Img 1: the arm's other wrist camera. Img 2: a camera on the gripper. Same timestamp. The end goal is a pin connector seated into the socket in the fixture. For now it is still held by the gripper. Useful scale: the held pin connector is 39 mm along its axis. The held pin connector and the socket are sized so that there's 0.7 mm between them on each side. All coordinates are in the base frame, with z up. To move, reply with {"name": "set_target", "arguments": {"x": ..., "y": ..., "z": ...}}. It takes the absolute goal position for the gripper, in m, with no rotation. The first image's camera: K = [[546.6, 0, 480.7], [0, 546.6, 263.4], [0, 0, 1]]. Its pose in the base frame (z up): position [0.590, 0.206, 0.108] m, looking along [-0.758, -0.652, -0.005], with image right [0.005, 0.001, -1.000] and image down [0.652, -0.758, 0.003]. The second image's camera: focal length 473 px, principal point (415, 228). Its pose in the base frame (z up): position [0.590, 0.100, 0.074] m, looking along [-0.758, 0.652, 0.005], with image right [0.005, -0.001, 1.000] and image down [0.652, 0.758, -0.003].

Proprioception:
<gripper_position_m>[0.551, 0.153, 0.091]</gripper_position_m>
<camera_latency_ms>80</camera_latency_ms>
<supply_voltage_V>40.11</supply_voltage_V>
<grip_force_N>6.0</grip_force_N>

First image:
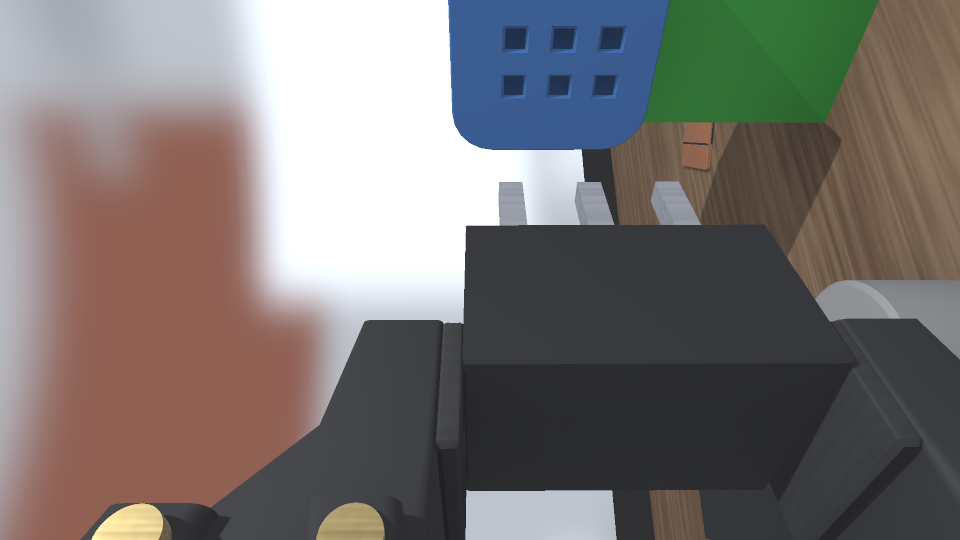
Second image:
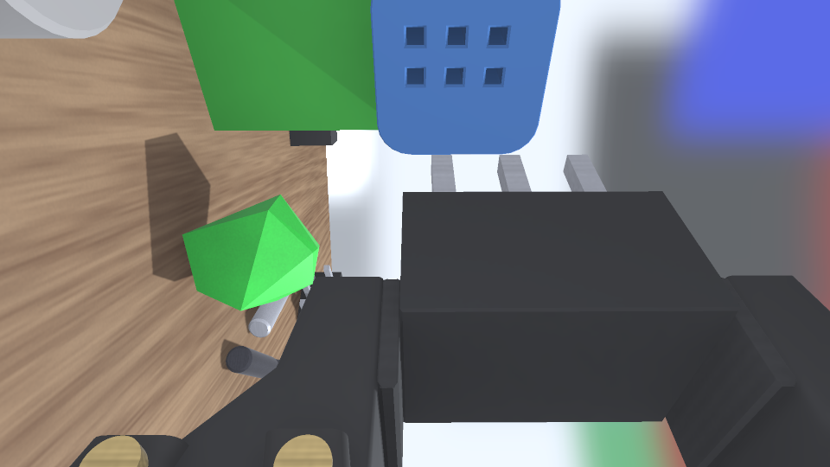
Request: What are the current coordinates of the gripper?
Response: [0.551, 0.153, 0.091]
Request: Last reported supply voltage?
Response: 40.11 V
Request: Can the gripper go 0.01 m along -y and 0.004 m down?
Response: {"name": "set_target", "arguments": {"x": 0.551, "y": 0.143, "z": 0.087}}
